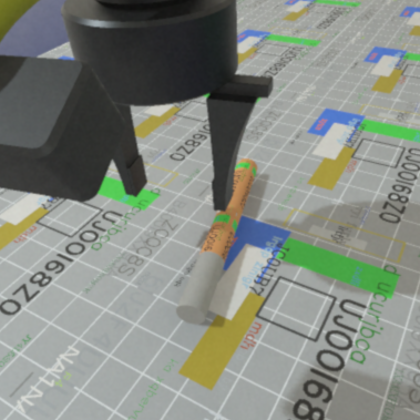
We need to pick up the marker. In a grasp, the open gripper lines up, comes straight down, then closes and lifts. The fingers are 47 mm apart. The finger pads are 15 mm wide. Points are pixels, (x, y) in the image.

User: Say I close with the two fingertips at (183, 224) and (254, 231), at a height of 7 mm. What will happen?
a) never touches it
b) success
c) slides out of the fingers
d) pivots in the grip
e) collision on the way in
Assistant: b
